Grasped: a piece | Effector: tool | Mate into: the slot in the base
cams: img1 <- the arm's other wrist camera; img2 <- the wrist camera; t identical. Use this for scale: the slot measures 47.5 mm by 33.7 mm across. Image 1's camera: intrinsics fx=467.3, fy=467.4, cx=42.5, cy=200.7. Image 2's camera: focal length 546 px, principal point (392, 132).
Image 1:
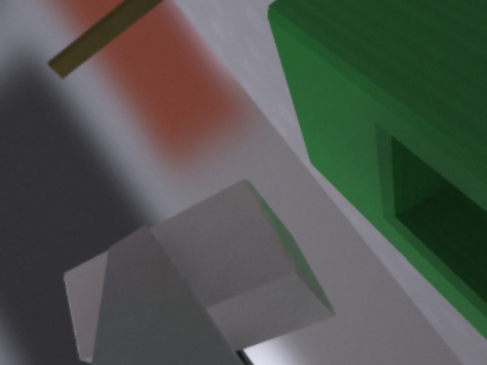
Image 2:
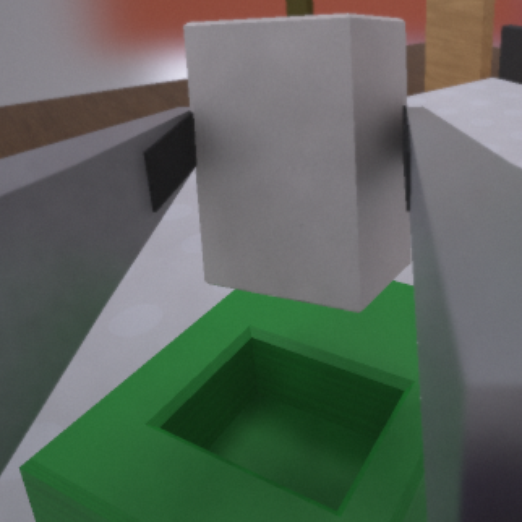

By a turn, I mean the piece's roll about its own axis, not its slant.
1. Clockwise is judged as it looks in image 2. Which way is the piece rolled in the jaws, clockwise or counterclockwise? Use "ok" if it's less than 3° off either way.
clockwise

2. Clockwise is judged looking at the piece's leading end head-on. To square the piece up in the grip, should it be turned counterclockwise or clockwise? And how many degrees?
24° clockwise
